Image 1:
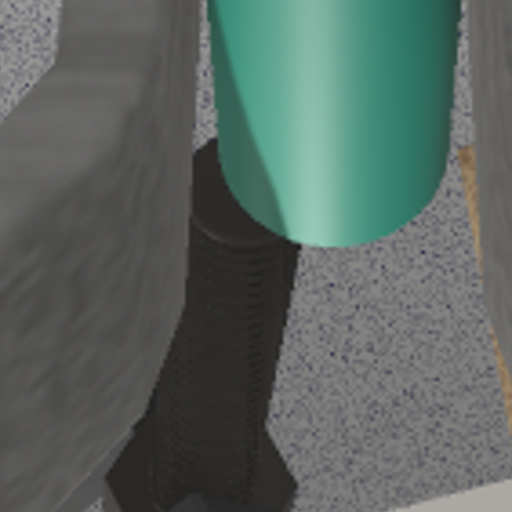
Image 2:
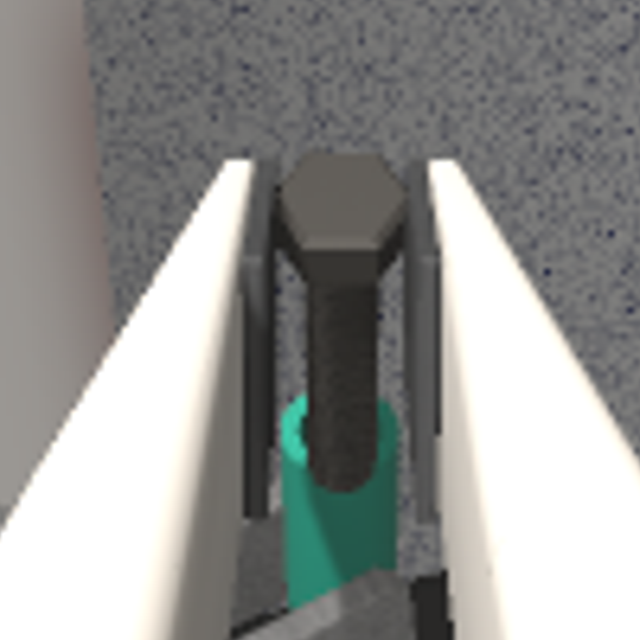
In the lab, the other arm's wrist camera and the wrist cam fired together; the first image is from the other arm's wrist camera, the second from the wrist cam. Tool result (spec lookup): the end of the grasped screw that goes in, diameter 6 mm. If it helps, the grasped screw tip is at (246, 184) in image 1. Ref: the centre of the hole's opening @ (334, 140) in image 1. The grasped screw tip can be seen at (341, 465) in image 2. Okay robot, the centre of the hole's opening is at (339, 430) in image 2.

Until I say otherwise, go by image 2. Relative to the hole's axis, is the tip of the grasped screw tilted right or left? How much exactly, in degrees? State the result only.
0°
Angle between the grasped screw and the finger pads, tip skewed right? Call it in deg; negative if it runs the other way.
0
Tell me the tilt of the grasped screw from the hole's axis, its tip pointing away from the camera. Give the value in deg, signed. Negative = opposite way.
+7
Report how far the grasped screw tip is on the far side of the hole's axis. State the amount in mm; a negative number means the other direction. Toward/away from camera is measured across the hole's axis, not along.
-4.4
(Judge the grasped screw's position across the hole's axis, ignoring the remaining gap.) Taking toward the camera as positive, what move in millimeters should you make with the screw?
-4.4 mm
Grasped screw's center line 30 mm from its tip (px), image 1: (202, 472)
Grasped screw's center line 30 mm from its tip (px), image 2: (342, 244)
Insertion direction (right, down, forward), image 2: [0.01, 0.75, 0.66]
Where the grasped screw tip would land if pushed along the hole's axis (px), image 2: (342, 469)
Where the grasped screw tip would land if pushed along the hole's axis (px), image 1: (245, 179)
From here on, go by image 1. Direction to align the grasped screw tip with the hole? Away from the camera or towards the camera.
Away
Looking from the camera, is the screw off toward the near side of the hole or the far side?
Near side
